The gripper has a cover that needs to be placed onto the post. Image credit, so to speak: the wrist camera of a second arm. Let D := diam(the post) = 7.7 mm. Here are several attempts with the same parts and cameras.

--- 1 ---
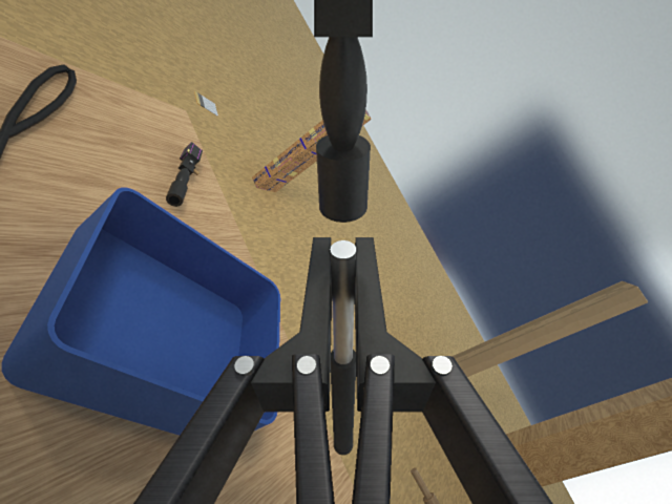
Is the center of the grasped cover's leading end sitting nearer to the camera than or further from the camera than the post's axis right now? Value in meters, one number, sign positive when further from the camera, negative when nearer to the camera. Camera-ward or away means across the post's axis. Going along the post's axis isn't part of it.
0.000
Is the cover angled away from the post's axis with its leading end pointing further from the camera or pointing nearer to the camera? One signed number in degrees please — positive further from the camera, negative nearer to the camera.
0
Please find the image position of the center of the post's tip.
(343,249)
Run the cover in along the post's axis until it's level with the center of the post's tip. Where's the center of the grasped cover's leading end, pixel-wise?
(343,249)
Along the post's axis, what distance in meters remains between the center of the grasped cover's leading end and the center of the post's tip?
0.016 m

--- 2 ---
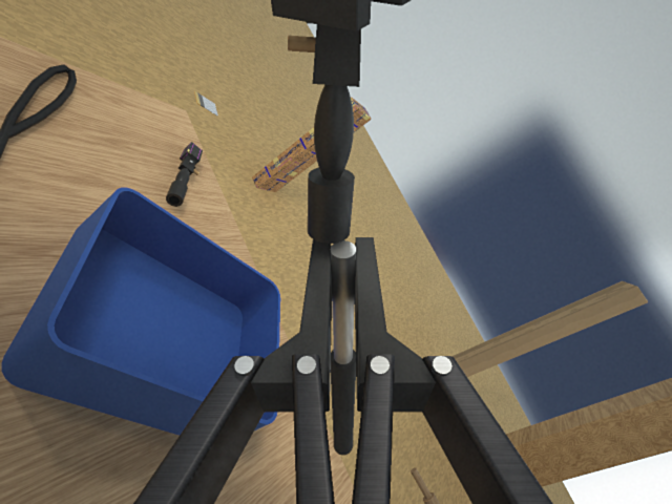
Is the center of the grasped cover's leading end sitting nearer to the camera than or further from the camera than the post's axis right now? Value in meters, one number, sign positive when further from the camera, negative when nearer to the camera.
0.006
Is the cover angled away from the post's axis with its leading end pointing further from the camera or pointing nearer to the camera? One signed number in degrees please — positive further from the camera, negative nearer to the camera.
-9
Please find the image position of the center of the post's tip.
(343,249)
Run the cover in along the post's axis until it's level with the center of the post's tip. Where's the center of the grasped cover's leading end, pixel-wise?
(328,236)
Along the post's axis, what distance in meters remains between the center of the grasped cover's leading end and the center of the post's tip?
0.002 m

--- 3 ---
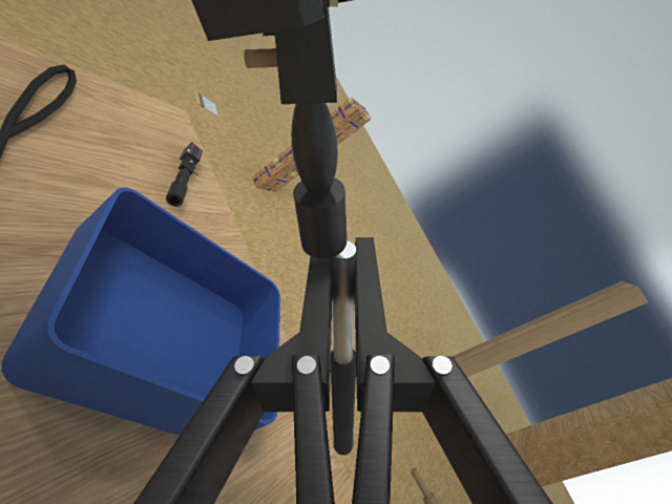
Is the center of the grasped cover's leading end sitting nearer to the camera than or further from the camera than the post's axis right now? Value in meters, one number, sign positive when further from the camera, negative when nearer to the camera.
-0.003
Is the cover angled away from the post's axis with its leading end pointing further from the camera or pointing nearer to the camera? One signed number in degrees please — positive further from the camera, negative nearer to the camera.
3
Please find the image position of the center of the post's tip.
(343,249)
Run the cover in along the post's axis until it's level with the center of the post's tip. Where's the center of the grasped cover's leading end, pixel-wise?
(324,255)
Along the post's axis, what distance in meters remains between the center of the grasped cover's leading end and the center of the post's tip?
0.005 m

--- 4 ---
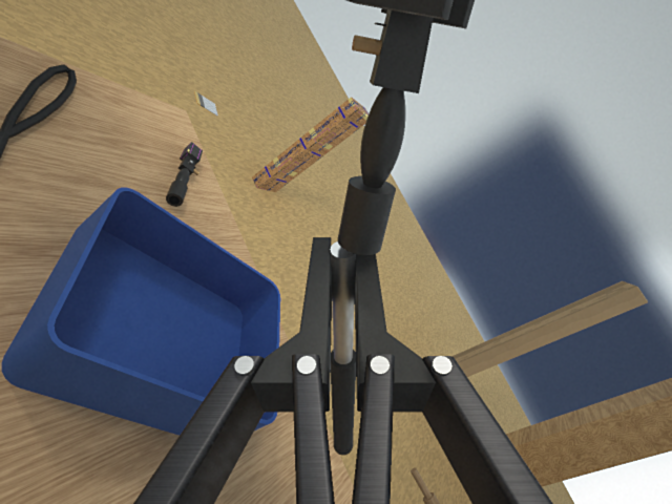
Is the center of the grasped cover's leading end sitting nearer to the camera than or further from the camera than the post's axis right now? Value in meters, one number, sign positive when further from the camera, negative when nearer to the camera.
-0.001
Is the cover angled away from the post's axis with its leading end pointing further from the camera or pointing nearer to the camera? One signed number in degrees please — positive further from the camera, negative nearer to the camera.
-16
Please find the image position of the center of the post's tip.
(343,249)
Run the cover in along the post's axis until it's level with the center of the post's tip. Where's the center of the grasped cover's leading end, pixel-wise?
(358,250)
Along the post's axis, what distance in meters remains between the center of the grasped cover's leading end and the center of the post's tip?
0.003 m
